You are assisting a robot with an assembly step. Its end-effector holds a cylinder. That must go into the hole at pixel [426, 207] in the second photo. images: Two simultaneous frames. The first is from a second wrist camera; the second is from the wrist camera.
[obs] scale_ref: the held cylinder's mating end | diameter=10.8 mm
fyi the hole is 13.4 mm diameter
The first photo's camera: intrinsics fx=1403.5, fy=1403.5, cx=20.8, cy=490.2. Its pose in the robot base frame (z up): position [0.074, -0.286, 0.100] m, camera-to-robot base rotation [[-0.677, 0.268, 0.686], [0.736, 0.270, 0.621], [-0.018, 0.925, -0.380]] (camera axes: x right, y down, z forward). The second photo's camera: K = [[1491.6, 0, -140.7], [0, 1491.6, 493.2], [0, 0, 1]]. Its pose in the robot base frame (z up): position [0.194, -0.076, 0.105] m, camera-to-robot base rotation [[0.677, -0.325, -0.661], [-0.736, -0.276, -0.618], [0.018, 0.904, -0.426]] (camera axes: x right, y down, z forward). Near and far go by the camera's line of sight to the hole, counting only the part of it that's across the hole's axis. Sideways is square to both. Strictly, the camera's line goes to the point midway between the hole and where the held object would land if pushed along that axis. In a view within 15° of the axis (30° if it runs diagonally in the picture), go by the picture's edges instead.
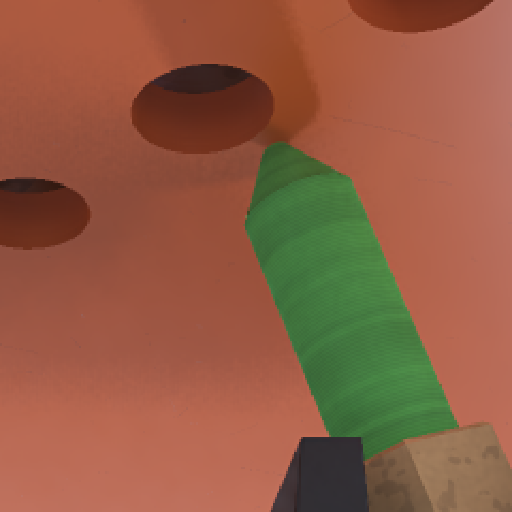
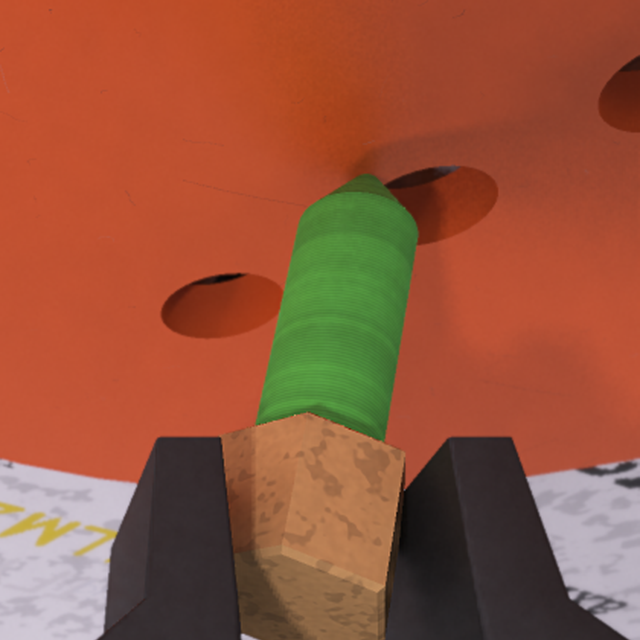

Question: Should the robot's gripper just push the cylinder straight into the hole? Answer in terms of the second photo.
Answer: No. Swing the cylinder's back end 15° right and 12° farther from the camera, pivoting on its leading end. Move the cylinder 4.9 mm right and 7.6 mm farther from the camera. Then push it straight in.
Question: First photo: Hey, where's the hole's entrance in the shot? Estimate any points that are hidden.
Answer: (202, 111)
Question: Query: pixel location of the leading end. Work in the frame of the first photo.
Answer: (274, 148)
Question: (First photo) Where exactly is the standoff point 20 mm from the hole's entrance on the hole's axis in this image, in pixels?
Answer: (209, 297)
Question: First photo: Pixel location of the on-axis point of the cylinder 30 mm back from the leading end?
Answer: (390, 426)
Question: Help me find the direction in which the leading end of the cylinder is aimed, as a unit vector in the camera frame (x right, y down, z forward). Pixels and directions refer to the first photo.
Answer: [-0.30, -0.91, 0.29]
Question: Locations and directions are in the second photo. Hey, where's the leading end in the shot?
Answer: (366, 182)
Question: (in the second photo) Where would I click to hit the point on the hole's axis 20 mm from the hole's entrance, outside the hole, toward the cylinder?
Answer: (465, 383)
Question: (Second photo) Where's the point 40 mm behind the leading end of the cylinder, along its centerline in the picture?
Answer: (300, 532)
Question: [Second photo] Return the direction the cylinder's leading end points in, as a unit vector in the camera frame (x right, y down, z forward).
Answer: [0.30, -0.83, 0.48]
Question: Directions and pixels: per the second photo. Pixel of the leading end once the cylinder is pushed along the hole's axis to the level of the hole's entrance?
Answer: (365, 178)
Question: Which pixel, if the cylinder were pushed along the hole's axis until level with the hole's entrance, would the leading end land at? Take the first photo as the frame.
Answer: (274, 144)
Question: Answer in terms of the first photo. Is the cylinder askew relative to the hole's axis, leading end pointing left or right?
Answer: left
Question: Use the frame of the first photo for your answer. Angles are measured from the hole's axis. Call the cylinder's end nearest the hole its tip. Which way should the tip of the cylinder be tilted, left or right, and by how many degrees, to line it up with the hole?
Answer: Right, 17 degrees
